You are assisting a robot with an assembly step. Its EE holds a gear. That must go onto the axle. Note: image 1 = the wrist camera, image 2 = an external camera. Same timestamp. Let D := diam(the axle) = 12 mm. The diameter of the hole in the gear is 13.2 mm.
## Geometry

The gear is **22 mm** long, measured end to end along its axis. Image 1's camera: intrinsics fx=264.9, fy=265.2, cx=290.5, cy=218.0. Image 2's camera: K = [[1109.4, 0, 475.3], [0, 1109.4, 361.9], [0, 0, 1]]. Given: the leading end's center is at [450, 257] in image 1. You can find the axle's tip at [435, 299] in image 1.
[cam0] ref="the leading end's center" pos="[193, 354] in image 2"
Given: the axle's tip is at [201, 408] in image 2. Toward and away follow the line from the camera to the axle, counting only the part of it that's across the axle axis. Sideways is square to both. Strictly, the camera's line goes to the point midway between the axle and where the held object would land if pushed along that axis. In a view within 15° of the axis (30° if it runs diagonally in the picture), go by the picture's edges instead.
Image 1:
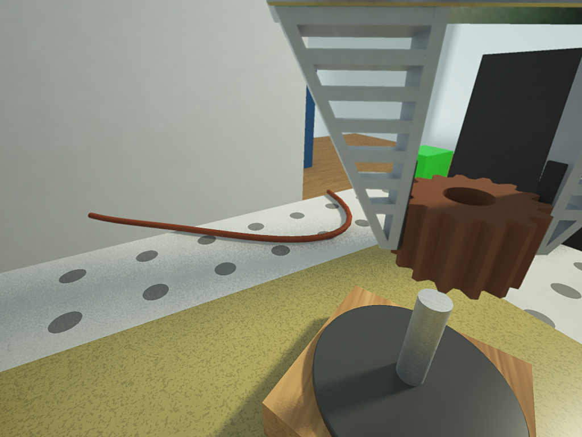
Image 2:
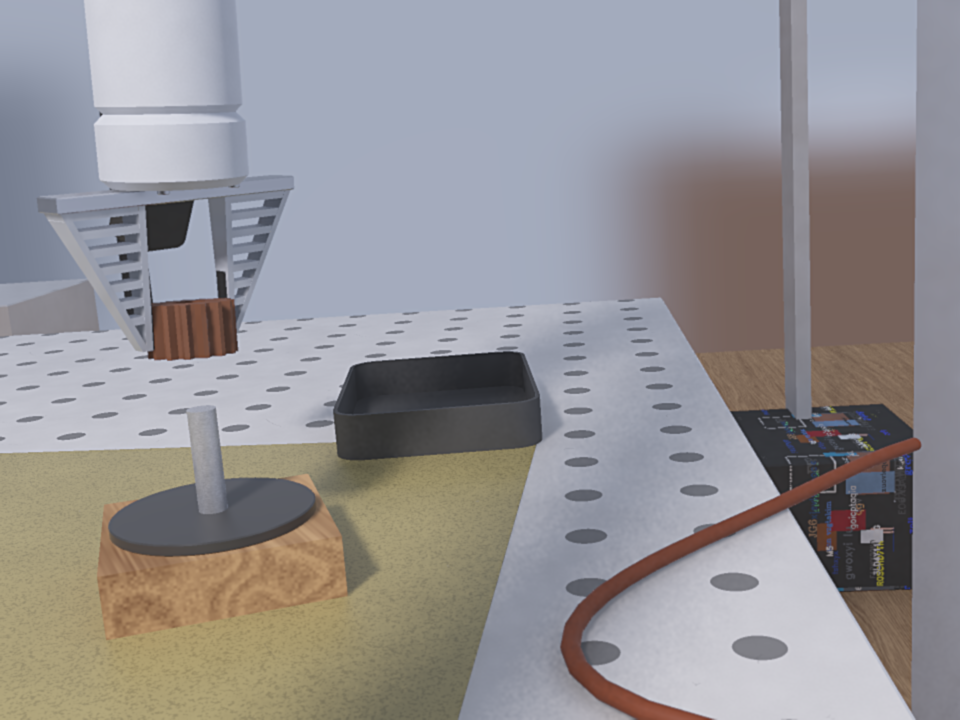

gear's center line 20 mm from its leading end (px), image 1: [466, 201]
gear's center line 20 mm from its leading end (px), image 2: [189, 306]
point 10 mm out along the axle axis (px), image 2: [198, 385]
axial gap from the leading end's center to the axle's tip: 22 mm
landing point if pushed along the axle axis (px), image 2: [199, 406]
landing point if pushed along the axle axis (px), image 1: [432, 308]
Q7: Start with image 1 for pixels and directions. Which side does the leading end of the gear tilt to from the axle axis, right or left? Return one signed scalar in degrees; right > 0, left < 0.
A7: 2
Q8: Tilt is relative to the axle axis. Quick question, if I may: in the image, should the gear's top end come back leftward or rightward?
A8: It should come back 2° rightward.
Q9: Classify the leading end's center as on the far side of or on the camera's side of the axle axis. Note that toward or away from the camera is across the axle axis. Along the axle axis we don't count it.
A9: camera's side
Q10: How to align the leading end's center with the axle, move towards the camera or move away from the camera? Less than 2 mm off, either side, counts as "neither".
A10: away
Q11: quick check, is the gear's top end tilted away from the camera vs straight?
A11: no
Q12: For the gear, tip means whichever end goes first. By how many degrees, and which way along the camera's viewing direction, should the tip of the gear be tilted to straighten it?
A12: 3° toward the camera
